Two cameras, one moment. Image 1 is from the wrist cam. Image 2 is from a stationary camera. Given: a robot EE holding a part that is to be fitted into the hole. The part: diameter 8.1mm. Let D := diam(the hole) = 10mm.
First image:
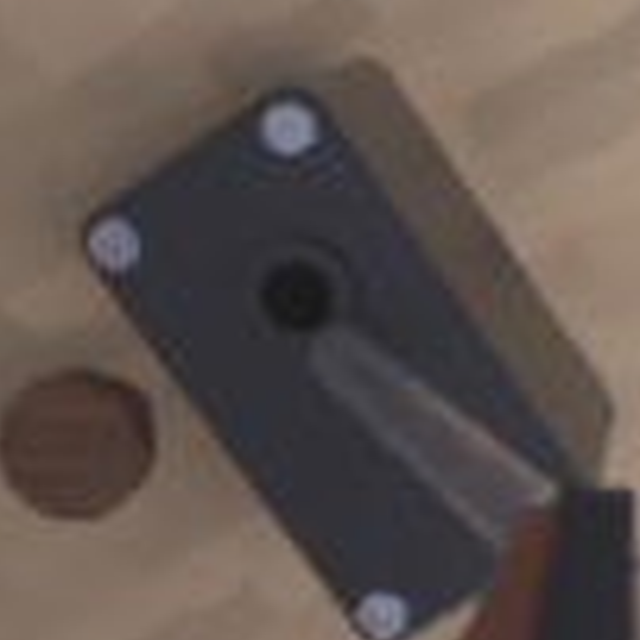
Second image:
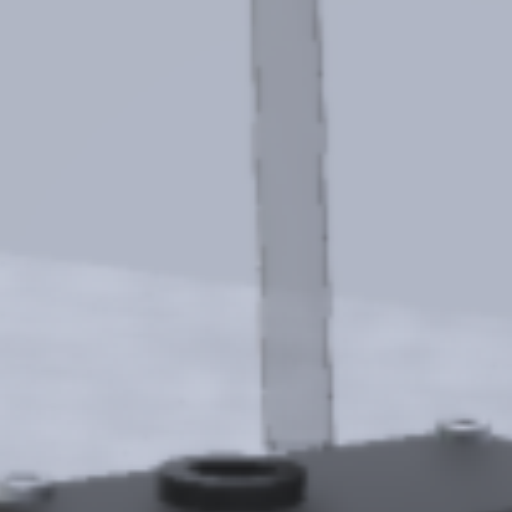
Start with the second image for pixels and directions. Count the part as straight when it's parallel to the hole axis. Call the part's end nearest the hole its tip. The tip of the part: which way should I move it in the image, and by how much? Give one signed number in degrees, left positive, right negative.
3°
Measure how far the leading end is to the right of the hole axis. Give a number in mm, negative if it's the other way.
7.3
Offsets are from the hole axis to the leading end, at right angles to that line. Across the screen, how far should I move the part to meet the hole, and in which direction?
7.3 mm to the left
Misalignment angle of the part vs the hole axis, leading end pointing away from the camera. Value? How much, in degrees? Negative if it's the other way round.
-20
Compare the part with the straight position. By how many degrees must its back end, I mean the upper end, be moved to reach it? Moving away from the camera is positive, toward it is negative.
-20°
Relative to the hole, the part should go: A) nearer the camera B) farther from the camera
A
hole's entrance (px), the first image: (296, 297)
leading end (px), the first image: (338, 356)
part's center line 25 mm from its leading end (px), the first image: (376, 388)
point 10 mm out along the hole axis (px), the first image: (282, 311)
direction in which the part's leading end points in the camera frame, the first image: [-0.34, -0.22, 0.92]
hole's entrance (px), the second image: (231, 468)
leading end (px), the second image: (298, 445)
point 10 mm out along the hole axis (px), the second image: (233, 378)
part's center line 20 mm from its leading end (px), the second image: (293, 269)
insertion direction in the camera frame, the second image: [-0.03, 0.98, 0.19]
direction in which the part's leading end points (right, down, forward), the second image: [0.04, 0.99, -0.16]
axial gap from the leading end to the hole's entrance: 1.6 mm
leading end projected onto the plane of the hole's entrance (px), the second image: (298, 458)
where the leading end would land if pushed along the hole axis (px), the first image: (340, 353)
